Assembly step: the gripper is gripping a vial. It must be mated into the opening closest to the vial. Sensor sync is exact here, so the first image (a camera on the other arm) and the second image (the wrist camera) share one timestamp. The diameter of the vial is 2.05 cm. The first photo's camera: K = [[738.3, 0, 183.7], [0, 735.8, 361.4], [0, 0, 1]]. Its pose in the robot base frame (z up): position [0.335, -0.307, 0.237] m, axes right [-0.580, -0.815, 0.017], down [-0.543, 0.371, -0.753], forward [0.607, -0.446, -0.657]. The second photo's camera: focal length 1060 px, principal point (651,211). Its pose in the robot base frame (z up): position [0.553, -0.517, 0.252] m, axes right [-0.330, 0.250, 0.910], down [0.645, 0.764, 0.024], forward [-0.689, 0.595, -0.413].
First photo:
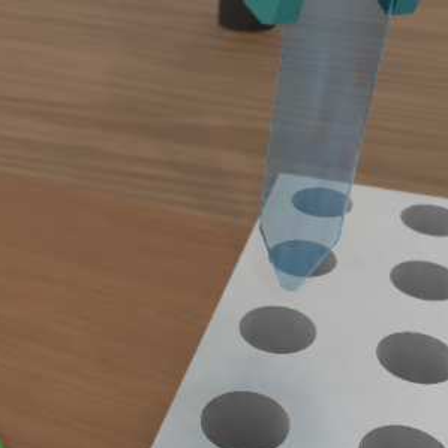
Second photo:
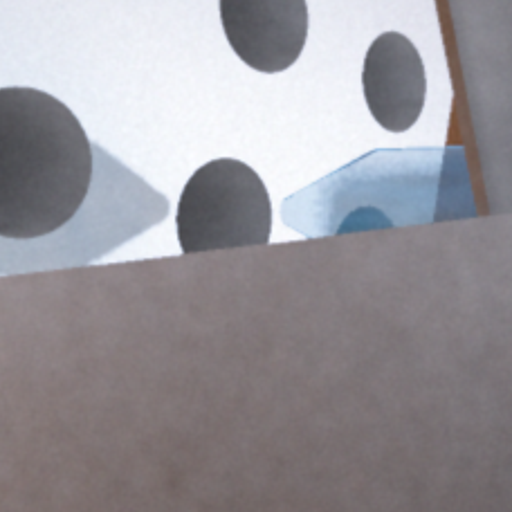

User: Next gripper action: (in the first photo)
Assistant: Tilt the vial's back end 4° away from the camera, pivoting on its tip. Shift the vial 1.7 mm left and 0.7 mm towards the camera. Then push it straight in.
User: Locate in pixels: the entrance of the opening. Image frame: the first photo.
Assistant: (277,328)
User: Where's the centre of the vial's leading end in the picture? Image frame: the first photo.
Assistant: (289,285)
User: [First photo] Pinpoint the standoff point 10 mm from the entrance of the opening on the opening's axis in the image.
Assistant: (281,300)
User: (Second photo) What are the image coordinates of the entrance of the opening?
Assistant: (226,219)
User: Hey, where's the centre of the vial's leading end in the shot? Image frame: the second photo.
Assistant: (289,211)
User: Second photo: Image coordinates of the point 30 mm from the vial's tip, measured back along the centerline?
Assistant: (443,211)
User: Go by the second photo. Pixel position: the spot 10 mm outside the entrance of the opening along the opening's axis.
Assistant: (270,221)
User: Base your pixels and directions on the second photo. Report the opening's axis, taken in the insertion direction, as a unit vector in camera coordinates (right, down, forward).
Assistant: [-0.91, -0.02, 0.41]
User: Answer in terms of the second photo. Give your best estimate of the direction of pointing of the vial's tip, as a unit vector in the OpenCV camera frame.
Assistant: [-0.94, 0.00, 0.35]
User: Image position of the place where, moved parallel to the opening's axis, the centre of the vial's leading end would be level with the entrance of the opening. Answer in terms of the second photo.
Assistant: (224,209)
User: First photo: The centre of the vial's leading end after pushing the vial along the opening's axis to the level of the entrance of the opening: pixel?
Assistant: (283,328)
